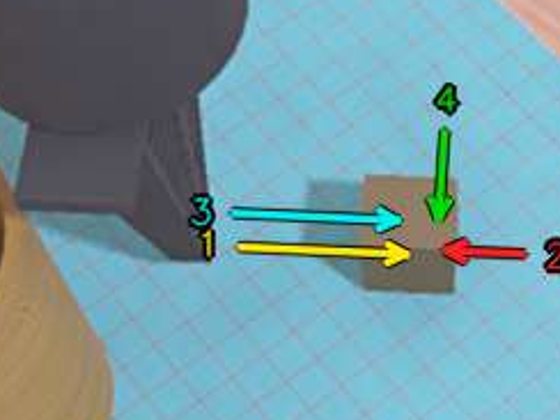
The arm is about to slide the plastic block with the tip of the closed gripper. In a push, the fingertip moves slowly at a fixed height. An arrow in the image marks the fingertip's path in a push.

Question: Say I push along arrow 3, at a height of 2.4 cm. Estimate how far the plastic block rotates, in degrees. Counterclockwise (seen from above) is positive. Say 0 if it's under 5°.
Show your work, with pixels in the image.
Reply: The push goes from [233, 213] to [397, 220].
In the image, it goes mostly right.
The center of mass is at [410, 235]. Projected to the push's height, it's at [409, 220].
The push's line passes through the center of mass.
Pushing right, through the center of mass, slides it with almost no turn.
Answer: 0
